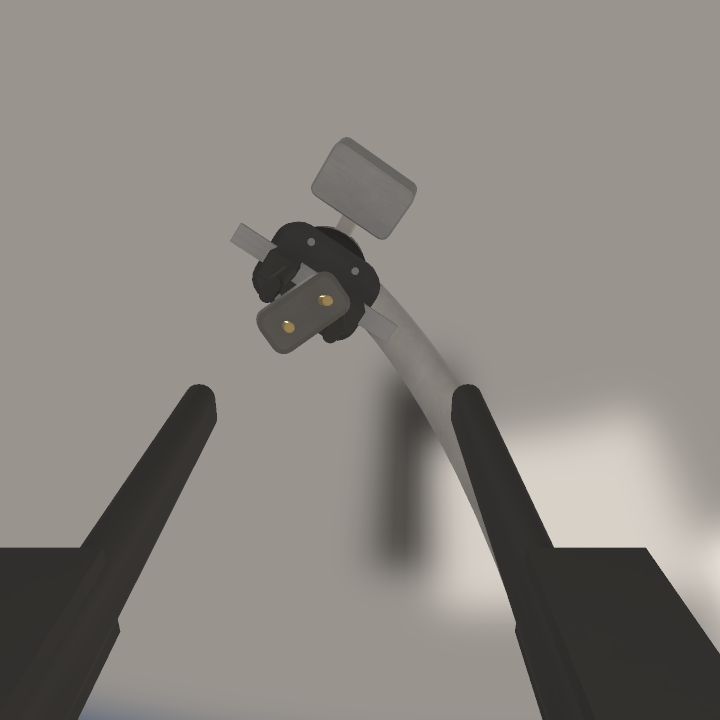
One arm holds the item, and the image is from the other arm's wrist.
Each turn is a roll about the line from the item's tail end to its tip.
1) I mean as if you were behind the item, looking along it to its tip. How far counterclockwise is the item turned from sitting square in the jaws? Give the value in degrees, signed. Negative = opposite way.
+22
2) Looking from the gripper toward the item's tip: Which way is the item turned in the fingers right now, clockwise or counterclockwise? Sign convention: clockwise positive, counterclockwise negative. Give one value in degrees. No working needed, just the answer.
-22
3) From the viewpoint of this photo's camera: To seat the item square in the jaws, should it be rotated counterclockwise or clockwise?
Counterclockwise
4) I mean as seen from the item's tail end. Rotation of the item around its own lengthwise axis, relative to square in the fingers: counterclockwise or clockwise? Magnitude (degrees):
Counterclockwise, 22 degrees
